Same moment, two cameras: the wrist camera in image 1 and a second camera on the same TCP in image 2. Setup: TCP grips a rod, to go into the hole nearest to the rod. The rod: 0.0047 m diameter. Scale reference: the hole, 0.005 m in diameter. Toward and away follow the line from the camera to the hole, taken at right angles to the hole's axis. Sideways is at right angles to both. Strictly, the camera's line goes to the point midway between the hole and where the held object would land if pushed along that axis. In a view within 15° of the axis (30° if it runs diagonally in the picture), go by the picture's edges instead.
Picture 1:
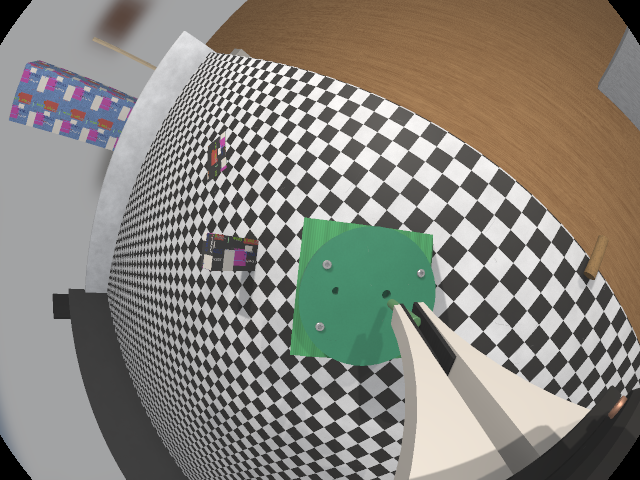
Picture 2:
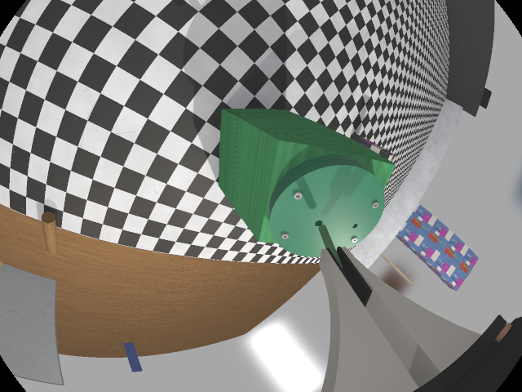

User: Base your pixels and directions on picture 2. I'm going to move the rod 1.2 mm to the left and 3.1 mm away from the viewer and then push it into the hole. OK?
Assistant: No. Tilt the rod's back end 3 degrees to the left, pivoting on its tip. Then make that move, and guide it straight in.
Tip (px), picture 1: (391, 303)
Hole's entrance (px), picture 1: (386, 294)
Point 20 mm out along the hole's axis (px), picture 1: (402, 302)
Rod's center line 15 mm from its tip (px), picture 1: (402, 312)
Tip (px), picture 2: (322, 227)
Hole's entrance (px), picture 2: (318, 223)
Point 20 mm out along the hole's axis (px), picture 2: (326, 249)
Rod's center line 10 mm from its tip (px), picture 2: (326, 239)
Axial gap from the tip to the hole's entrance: 6.5 mm
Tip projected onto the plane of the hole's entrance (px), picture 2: (319, 219)
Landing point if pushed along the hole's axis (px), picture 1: (386, 300)

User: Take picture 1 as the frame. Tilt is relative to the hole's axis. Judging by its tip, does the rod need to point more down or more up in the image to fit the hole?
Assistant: down
